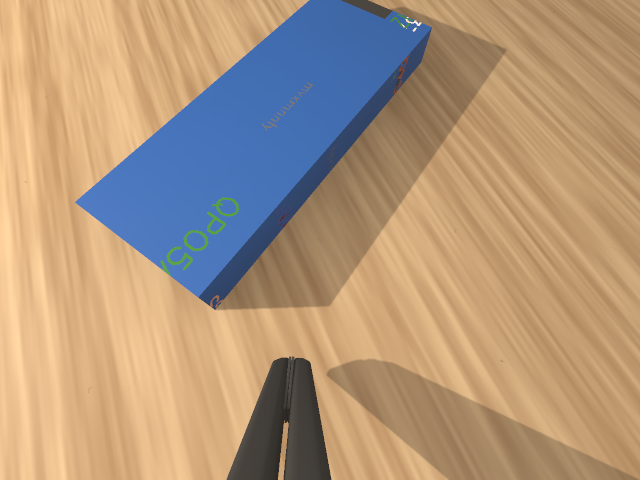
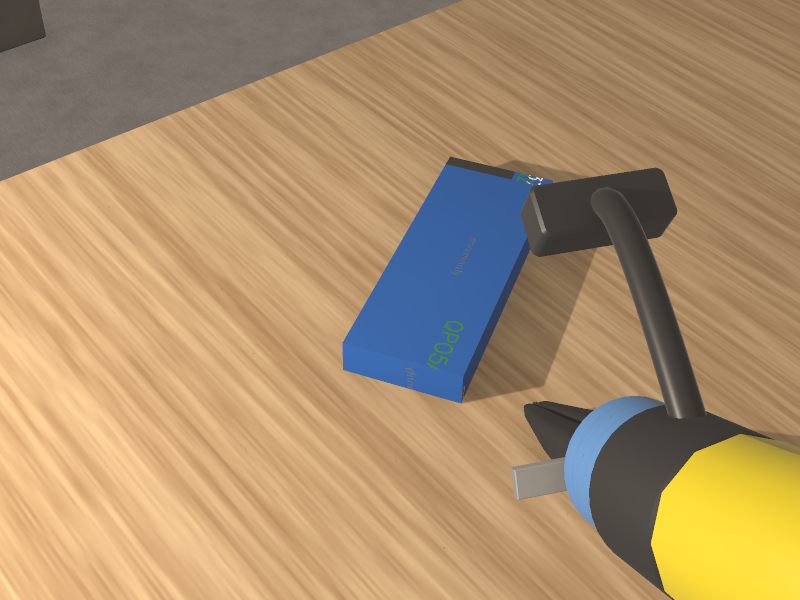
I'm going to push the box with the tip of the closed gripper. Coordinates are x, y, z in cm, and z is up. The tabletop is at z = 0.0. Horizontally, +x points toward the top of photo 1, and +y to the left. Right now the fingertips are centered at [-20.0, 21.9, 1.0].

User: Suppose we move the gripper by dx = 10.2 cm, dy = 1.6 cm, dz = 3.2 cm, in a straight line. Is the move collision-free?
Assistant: Yes

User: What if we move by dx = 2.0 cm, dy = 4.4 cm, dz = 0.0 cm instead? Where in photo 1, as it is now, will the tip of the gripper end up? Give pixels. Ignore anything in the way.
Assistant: [183, 309]

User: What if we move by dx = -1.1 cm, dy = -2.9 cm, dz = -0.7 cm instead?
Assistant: [369, 394]

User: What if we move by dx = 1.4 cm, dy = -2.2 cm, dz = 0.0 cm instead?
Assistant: [348, 326]

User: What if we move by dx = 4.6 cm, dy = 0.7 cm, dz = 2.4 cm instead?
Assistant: [273, 224]
